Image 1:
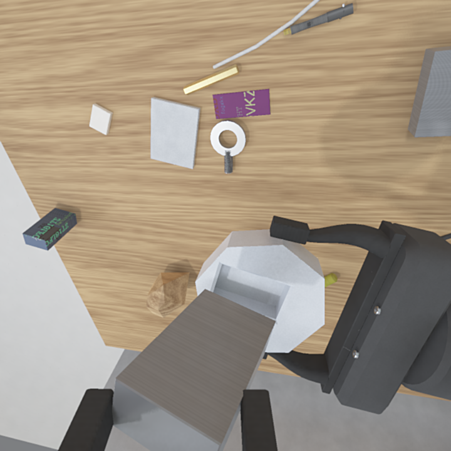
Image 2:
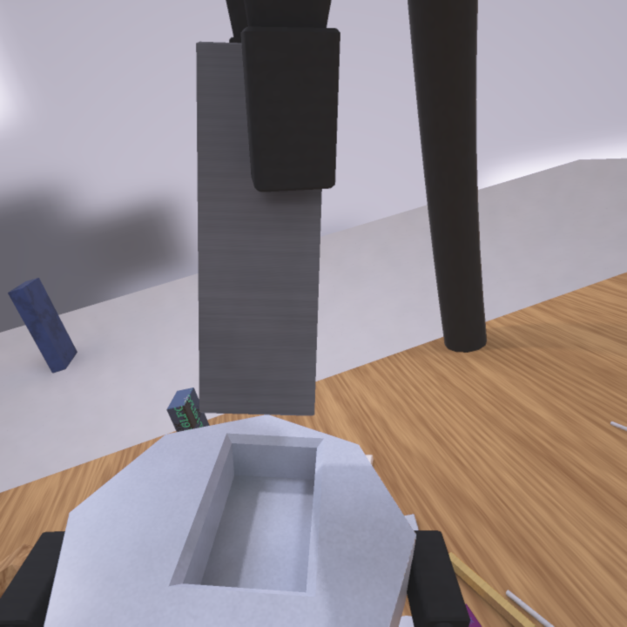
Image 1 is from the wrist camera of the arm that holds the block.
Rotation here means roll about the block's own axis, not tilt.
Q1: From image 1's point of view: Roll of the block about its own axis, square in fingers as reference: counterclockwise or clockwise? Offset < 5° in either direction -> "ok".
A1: Clockwise
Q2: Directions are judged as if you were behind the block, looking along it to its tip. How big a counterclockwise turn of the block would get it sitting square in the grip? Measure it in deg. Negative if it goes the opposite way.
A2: 13.0
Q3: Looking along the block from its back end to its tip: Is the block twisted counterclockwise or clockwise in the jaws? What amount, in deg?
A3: Clockwise, 13.0°
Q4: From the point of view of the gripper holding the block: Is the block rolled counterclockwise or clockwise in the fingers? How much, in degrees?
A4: Clockwise, 13.0°
